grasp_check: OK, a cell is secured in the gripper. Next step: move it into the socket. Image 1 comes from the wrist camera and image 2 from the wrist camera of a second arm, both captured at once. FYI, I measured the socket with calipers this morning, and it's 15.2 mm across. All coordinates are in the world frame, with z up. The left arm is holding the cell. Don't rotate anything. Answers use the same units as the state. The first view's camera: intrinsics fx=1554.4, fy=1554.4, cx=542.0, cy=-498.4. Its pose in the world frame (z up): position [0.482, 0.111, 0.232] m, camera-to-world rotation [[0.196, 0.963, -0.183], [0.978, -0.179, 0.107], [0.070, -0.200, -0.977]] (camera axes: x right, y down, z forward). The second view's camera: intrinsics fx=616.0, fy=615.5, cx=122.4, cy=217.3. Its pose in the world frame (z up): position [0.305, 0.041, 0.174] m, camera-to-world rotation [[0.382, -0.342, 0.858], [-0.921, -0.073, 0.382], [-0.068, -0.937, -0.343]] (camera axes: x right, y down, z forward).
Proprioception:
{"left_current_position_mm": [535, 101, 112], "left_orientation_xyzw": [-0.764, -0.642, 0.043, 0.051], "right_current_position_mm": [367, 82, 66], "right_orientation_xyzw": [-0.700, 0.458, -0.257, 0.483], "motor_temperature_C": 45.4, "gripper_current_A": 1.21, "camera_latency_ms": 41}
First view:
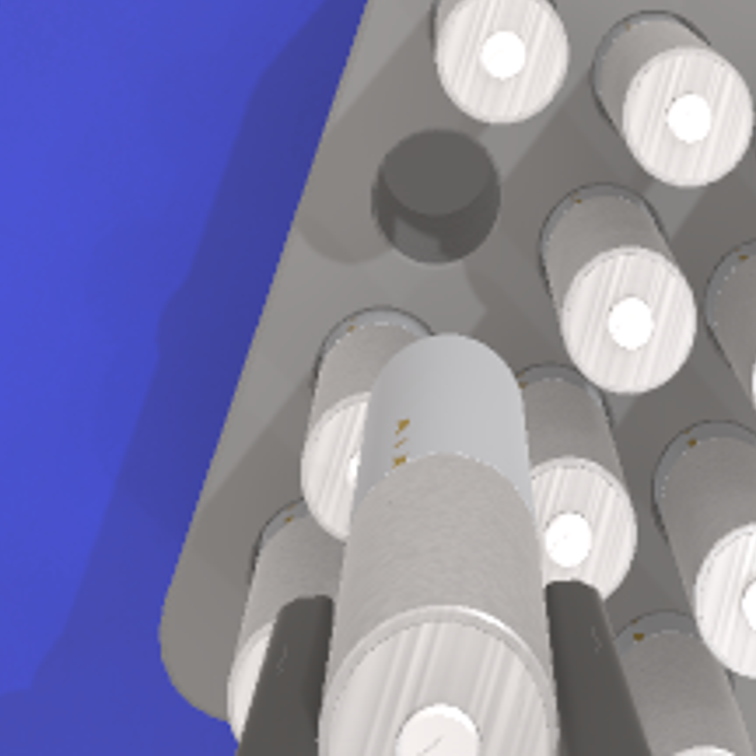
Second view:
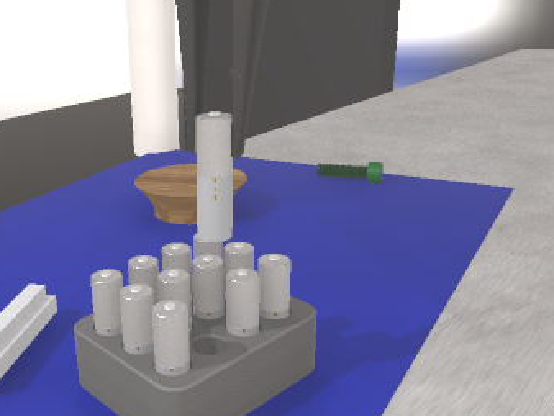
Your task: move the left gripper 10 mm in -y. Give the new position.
[535, 91, 112]

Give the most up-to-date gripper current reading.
1.21 A
